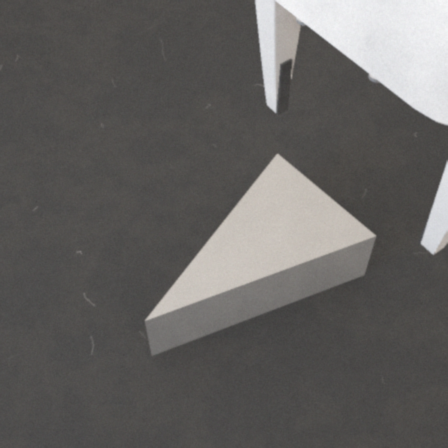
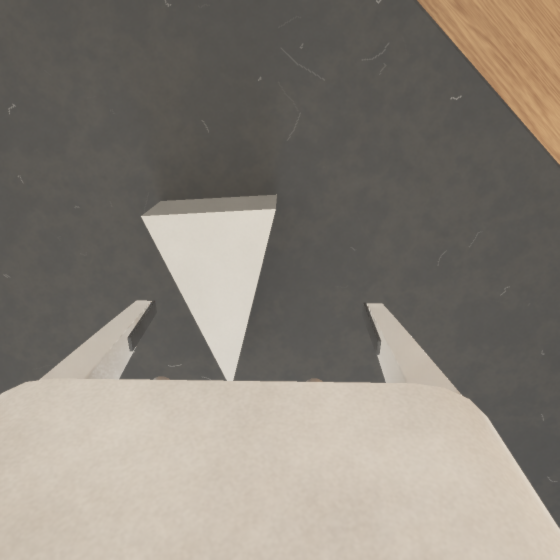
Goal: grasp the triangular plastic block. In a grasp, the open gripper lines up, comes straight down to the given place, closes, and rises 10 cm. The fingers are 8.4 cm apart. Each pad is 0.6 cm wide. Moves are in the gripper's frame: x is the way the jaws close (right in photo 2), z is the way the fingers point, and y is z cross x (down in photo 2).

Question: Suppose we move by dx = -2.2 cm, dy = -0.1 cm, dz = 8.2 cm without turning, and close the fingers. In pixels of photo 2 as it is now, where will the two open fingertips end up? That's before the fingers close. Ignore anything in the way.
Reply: (159, 240) and (300, 241)

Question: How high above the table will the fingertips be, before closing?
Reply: 1.6 cm

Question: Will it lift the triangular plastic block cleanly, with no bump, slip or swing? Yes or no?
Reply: Yes
